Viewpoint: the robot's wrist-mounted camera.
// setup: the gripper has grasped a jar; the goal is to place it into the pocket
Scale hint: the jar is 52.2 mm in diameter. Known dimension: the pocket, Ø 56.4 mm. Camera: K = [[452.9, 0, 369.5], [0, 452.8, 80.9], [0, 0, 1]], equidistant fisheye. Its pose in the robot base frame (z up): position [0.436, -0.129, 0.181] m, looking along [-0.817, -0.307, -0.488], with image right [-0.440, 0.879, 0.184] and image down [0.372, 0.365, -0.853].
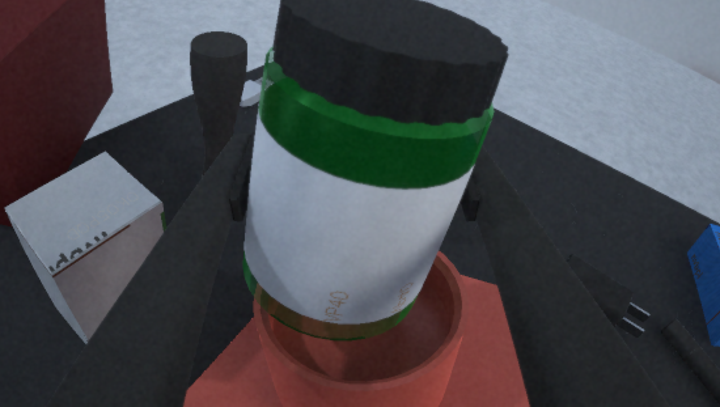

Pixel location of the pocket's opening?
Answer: (361, 296)

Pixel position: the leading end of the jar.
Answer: (330, 272)

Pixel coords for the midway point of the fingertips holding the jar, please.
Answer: (354, 144)

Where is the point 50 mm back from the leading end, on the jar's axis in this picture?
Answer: (367, 130)

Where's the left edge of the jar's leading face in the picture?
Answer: (250, 260)

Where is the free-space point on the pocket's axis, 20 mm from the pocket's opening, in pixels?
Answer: (361, 252)

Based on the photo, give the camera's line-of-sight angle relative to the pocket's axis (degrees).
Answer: 38 degrees

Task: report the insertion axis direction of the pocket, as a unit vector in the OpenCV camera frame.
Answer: [-0.02, 0.91, 0.42]

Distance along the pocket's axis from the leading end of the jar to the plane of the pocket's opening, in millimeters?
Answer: 6.2 mm

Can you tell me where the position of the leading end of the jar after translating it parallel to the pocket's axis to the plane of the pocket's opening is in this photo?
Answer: (331, 285)

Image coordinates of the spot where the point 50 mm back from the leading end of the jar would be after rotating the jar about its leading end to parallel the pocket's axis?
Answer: (323, 129)

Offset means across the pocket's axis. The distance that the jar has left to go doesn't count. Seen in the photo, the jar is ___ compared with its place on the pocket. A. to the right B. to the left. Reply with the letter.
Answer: B

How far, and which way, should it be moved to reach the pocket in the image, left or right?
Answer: 8.8 mm right

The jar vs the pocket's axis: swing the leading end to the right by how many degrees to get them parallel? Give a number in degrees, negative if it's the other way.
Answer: 12

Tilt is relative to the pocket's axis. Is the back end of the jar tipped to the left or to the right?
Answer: right

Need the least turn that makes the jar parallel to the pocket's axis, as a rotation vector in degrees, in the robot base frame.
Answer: [10, 7, 1]

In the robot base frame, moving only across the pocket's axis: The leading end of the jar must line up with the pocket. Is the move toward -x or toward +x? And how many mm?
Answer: -x, 0.1 mm

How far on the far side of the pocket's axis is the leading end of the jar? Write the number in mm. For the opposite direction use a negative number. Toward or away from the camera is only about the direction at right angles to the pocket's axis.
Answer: 4.8

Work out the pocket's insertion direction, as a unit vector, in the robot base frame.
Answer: [0.00, 0.19, -0.98]
